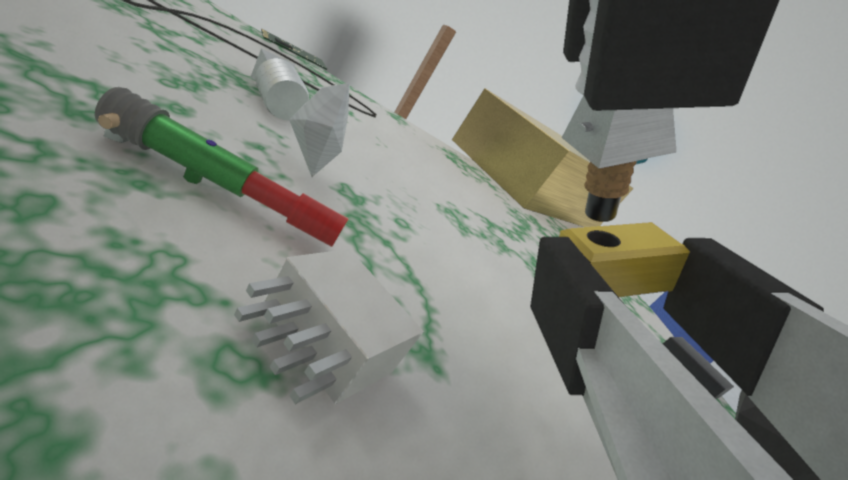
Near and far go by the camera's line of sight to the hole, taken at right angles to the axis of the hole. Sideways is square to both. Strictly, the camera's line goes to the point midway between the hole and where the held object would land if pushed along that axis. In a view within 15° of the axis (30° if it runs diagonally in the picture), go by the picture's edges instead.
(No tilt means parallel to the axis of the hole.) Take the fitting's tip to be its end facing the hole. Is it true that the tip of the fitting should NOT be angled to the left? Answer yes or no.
no
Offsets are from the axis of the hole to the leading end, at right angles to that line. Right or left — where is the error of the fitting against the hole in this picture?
Left
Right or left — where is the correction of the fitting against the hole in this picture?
Right
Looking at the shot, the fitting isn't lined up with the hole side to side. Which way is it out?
Left
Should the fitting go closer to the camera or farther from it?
Farther
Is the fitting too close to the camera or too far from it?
Too close
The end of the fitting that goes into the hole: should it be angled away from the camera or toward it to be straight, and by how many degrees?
Toward the camera, 9°
